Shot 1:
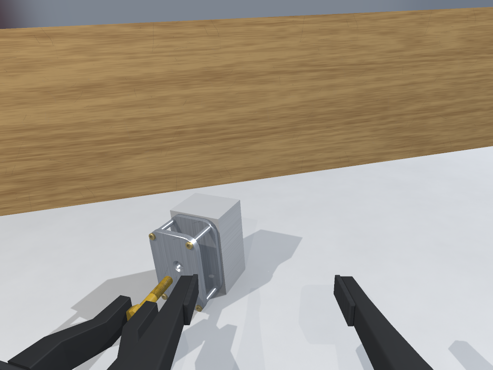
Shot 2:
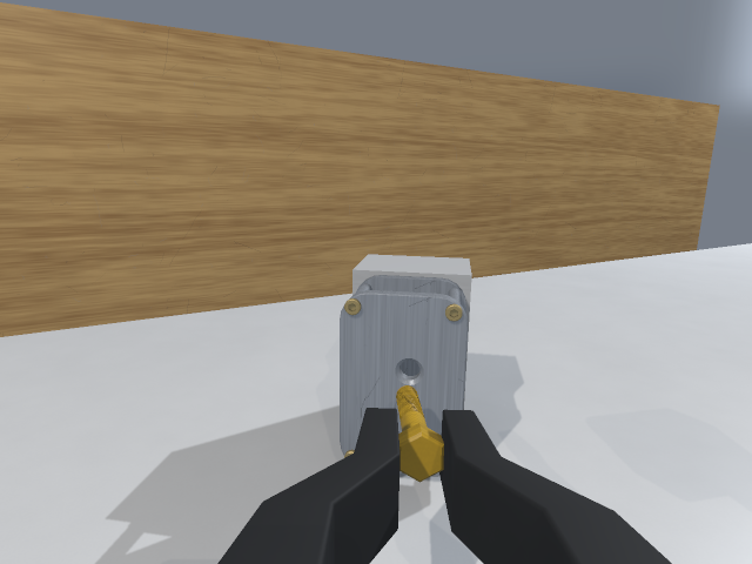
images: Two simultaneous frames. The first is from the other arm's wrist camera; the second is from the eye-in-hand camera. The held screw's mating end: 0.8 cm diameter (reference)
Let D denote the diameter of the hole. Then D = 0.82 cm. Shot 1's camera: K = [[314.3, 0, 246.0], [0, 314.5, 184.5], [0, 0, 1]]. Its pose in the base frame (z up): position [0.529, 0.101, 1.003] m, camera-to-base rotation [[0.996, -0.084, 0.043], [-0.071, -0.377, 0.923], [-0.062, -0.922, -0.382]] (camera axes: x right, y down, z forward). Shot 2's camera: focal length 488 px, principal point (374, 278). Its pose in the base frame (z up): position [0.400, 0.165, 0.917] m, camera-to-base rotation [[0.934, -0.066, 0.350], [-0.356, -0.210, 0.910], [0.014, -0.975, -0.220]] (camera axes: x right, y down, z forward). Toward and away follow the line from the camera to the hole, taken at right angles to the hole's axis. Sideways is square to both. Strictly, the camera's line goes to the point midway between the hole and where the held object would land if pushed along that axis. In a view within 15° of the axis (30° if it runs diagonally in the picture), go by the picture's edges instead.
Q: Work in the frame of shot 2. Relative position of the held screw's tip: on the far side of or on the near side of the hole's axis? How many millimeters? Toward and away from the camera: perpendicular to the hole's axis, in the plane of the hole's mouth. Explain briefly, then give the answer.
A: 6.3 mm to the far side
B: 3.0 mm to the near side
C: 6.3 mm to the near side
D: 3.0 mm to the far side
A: Shot 2: tip at (406, 395), hole at (409, 371)
Shot 1: tip at (168, 279), hole at (178, 266)
Let g be the gap along the axis, d the offset away from shot 2's camera, and s the offset to the right in shot 2
s ≈ 1.0 mm
In shot 2 it looks 8.4 mm out along the axis: 0.4 g + 0.92 d - 0.01 s = 8.4
In shot 1 it looks 12.4 mm out along the axis: 0.8 g + 0.49 d - 0.34 s = 12.4
Solving: g = 14.1 mm, d = 3.0 mm
Answer: D
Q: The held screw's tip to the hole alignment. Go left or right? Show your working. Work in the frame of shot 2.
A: Tip at (406, 395), hole at (409, 371)
Gap along the axis ≈ 14.0 mm
Pushed straight in, it lands at (410, 379)
Its miss has a component of 2.5 px right
Scale that way ≈ 2.58 px/mm
Offset = 2.5 / 2.58 = 1.0 mm
Answer: left
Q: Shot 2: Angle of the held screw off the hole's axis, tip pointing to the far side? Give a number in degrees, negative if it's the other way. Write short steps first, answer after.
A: Tip at (406, 395)
30 mm back along its center line: (414, 431)
If it were straight, that would be at (397, 439)
The difference has a component of 11.2 px to the near side
At about 2.96 px/mm, that's 11.2 / 2.96 = 3.8 mm
Its rear end leans asin(3.8 / 30) = 7° that way, so its tip points to the far side
Answer: 7
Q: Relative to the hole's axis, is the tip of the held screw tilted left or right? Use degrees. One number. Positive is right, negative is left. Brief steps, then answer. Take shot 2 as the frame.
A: Tip at (406, 395)
30 mm back along its center line: (414, 431)
If it were straight, that would be at (397, 439)
The difference has a component of 15.3 px right
At about 3.34 px/mm, that's 15.3 / 3.34 = 4.6 mm
Its rear end leans asin(4.6 / 30) = 9° that way, so its tip points left
Answer: -9
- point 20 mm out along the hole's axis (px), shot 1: (162, 281)
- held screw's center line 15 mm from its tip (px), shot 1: (158, 290)
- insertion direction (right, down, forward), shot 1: [0.44, -0.37, 0.82]
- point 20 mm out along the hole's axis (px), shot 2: (404, 394)
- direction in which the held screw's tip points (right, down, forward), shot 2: [-0.01, -0.12, 0.99]
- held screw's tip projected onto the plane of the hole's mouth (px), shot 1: (179, 269)
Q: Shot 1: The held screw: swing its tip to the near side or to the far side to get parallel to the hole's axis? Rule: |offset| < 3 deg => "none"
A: near side
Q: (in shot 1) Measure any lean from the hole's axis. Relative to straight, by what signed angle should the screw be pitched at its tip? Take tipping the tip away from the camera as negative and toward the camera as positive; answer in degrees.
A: +11°
